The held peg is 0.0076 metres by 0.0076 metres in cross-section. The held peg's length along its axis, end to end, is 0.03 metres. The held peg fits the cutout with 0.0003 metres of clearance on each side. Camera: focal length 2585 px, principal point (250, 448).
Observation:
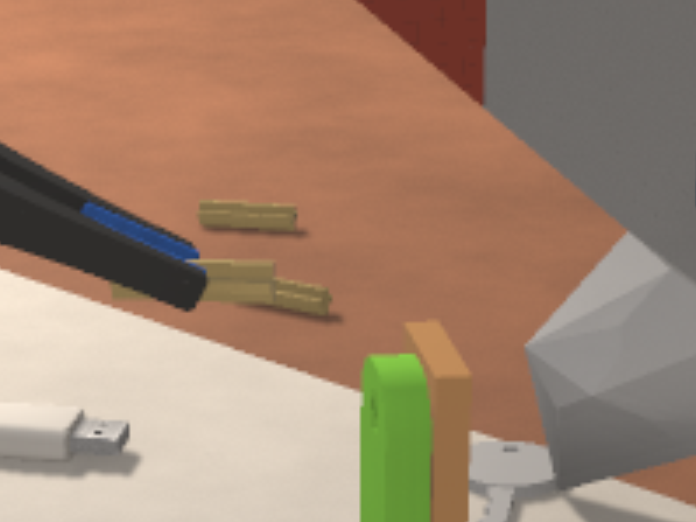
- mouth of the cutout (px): (374, 410)
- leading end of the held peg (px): (273, 282)
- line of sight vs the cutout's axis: 80°
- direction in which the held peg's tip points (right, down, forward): [0.99, 0.04, -0.10]
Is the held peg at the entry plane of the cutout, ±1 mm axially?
no
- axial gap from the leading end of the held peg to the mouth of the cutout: 21 mm
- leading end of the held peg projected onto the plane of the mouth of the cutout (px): (384, 277)
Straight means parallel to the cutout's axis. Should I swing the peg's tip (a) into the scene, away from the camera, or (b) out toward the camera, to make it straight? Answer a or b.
a
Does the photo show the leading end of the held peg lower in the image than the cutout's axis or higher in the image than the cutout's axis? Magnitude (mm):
25 mm higher
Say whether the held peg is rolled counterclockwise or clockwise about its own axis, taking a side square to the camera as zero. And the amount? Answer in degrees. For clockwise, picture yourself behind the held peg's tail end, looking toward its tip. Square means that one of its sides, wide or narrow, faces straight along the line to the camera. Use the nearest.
Can't tell exactly from this view: somewhere between 46° clockwise and 6° clockwise. I'd look again from closer, or from another side.
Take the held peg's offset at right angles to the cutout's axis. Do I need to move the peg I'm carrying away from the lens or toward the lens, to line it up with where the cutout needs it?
I need to move it away from the lens.
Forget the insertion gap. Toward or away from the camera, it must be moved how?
Away from the camera
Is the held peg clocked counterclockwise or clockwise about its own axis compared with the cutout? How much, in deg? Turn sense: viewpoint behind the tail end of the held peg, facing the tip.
Hard to tell from this view: somewhere between 12° clockwise and 28° counterclockwise. I'd look again from closer, or from another side.
